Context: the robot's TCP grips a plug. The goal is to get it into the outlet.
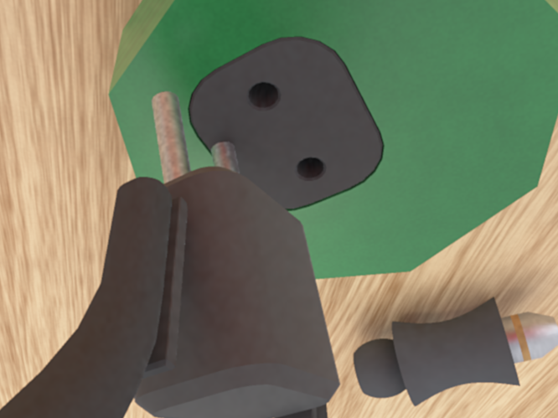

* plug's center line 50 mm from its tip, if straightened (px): (177, 368)
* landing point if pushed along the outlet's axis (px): (196, 109)
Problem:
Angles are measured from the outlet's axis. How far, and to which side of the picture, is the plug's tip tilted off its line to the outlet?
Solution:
10° to the left
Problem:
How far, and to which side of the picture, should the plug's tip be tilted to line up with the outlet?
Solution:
10° to the right
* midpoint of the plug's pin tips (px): (195, 123)
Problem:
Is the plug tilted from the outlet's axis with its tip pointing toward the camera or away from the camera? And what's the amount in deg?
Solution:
toward, 19°
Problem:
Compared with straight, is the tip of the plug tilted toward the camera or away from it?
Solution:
The tip is tilted 19° toward the camera.
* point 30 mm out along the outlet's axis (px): (296, 255)
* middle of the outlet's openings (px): (288, 134)
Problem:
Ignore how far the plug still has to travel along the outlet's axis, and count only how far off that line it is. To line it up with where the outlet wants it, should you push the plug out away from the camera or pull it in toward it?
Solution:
Push out
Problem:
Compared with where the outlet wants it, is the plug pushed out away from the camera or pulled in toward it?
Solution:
Pulled in
